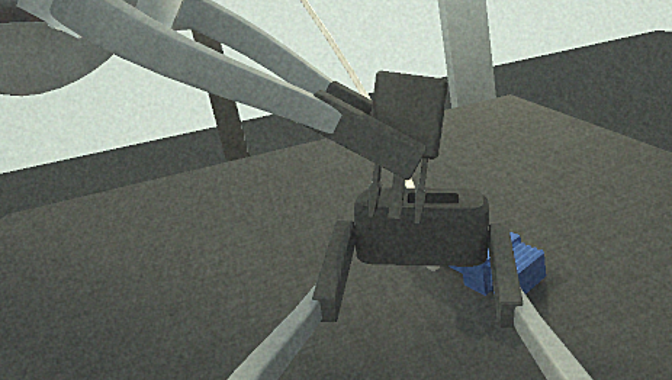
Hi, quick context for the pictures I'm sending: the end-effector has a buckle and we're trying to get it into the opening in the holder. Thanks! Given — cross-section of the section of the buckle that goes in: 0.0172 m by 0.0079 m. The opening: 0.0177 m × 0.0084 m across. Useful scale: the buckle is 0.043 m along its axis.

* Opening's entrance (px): (433, 197)
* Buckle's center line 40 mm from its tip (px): (411, 84)
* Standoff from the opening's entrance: 3.6 mm
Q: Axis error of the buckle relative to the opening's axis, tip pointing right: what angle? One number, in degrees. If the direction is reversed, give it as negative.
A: -8
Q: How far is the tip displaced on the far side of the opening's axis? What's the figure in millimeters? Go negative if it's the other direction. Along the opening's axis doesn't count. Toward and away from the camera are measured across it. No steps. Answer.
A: -19.4
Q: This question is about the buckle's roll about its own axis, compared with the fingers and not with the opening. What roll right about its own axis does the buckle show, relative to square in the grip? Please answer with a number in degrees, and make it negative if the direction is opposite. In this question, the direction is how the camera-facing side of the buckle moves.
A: 0
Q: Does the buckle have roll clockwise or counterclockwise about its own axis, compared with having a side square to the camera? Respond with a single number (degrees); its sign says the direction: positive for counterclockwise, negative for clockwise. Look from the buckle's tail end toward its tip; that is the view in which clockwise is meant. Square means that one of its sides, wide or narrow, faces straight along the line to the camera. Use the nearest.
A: -3
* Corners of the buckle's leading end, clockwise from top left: (371, 209), (420, 216), (419, 223), (367, 216)
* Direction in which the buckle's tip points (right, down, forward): [-0.13, 0.99, 0.07]
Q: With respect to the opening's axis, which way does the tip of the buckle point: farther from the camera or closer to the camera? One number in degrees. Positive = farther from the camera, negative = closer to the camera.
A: -12
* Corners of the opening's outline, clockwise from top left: (408, 192), (458, 193), (459, 204), (406, 203)
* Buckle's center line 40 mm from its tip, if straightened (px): (391, 87)
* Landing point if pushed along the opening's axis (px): (395, 227)
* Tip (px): (394, 216)
